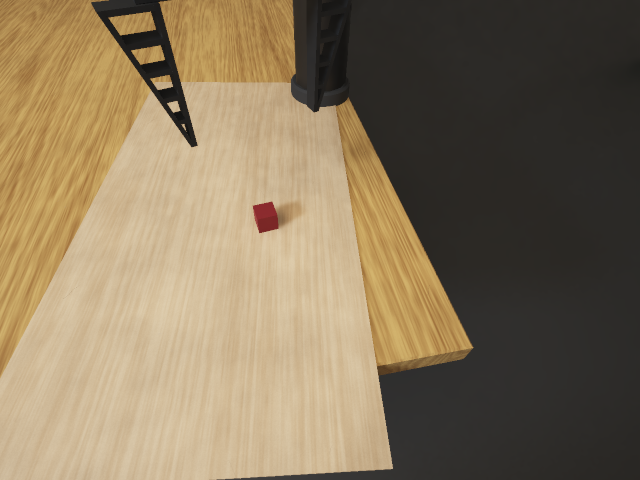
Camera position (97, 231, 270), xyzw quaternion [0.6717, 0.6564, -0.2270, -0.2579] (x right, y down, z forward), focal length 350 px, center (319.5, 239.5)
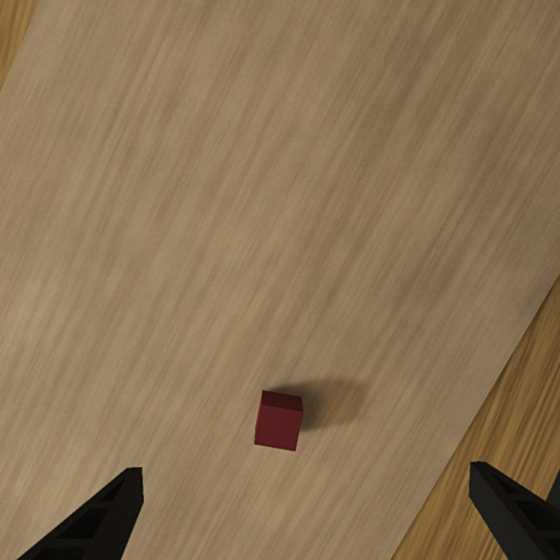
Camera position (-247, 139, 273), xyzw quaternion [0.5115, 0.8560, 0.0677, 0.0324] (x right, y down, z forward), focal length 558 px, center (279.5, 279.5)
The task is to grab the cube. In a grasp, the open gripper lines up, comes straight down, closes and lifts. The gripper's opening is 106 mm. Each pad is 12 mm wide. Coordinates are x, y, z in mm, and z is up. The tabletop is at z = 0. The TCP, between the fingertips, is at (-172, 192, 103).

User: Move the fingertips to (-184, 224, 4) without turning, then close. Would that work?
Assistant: No.

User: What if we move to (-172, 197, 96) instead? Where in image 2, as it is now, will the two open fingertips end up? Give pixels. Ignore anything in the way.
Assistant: (162, 479) and (474, 474)
